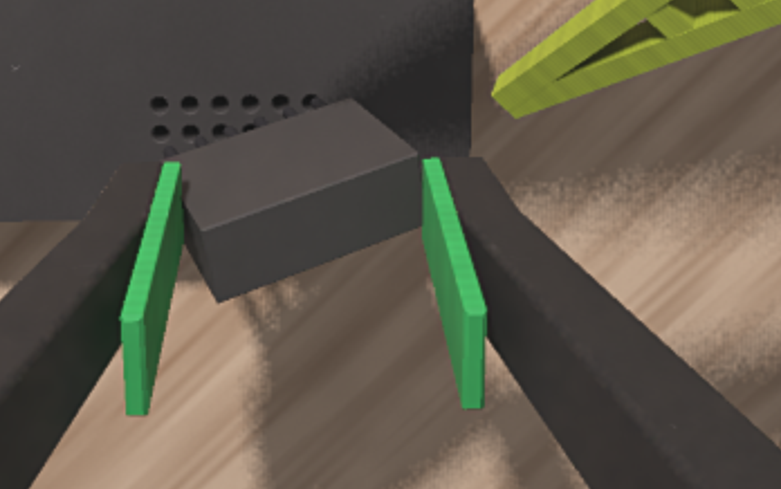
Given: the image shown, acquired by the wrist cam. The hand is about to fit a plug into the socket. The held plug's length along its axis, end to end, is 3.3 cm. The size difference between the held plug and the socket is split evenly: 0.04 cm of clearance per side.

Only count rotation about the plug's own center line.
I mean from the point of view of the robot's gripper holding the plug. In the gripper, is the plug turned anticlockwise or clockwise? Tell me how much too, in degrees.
10° anticlockwise

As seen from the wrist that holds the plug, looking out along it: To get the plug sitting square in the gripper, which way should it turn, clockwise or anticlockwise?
clockwise

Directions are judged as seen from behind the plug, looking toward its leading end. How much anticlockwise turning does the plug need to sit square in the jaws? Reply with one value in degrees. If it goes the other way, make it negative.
-10

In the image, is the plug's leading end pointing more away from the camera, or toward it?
away

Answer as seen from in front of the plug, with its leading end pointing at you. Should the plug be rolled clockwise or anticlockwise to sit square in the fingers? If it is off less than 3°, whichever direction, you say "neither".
anticlockwise
